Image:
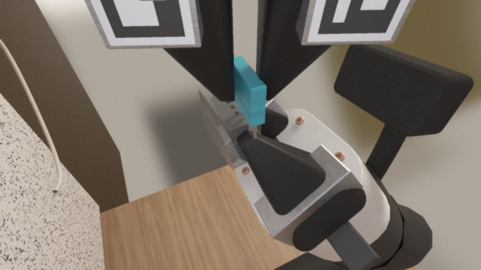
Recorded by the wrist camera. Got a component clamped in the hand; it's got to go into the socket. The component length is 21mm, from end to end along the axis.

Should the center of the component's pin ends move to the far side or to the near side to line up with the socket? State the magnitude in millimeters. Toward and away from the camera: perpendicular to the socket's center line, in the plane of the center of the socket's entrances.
Far side, 12.8 mm

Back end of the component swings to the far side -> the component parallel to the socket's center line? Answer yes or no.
No

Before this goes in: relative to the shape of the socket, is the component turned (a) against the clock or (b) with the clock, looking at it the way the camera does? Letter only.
b

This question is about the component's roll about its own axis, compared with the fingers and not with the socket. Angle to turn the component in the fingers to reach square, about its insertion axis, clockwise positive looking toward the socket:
+19°

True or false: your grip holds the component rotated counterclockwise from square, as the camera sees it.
True

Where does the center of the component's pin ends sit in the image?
(246, 123)

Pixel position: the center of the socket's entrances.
(228, 101)

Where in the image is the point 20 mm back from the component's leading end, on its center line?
(246, 72)

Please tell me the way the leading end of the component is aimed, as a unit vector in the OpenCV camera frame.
[0.03, 0.71, 0.70]

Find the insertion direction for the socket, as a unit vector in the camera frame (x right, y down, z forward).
[0.02, 0.68, 0.74]

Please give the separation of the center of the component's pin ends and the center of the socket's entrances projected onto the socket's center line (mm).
0.5 mm

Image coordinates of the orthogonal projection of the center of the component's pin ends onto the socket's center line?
(228, 100)

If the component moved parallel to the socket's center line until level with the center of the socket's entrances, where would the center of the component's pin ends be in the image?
(246, 125)

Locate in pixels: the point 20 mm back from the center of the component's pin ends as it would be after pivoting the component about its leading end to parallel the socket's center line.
(247, 74)

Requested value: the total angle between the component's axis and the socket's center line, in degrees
3°
